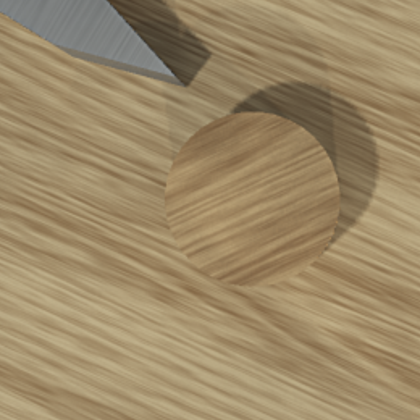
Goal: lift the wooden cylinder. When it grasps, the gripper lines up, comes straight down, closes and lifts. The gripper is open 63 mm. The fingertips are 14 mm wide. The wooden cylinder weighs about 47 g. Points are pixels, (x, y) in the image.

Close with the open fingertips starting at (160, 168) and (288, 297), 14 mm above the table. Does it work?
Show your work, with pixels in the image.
Way in: clear.
The fingers overlap it by 16 mm from their tips.
Width at the pads: 54 mm
Once gripped, the pads press on it about 15° from head-on.
Weight: about 47 g
Center of mass: (256, 200), 15 mm horizontally from the middle of where it's gripped
The pads can hold that.
Answer: Yes.
